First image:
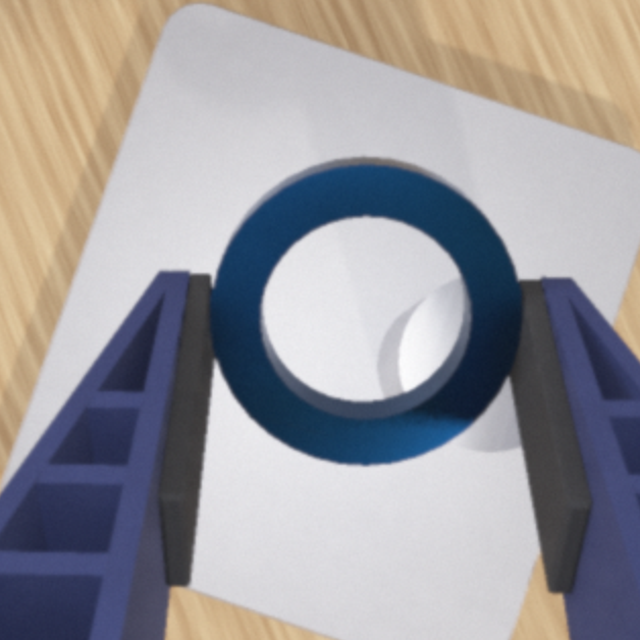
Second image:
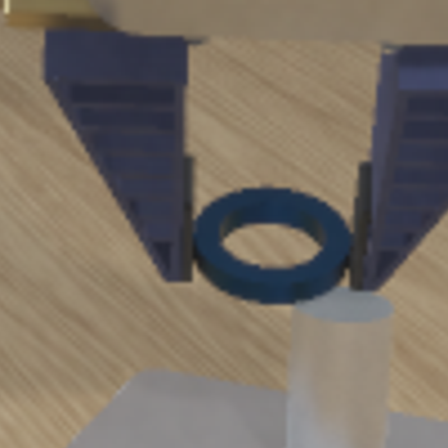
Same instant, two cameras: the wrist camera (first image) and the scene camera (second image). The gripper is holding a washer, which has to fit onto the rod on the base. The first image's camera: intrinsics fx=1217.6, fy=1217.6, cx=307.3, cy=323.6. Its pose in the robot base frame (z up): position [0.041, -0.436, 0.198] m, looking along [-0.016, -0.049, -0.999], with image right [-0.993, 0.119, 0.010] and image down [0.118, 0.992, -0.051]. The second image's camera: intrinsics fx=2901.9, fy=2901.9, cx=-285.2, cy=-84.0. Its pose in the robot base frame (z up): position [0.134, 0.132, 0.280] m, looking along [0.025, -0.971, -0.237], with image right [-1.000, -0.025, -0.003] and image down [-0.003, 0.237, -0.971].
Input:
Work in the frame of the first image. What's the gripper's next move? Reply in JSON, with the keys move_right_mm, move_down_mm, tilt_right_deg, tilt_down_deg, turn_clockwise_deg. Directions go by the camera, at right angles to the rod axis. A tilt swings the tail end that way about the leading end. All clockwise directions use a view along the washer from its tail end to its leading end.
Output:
{"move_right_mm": 14.8, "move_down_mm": 5.9, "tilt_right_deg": 1, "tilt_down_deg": -19, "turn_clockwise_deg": 0}
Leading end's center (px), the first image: [363, 306]
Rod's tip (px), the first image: [489, 361]
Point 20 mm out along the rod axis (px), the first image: [522, 357]
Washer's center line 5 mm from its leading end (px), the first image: [365, 318]
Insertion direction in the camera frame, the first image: [-0.01, 0.05, 1.00]
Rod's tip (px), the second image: [342, 304]
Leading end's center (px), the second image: [270, 256]
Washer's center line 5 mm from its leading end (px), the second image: [271, 237]
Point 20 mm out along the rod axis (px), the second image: [347, 213]
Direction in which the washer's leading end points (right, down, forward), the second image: [0.06, 0.85, 0.53]
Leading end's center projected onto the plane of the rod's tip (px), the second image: [269, 290]
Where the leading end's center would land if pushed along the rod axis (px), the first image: [359, 310]
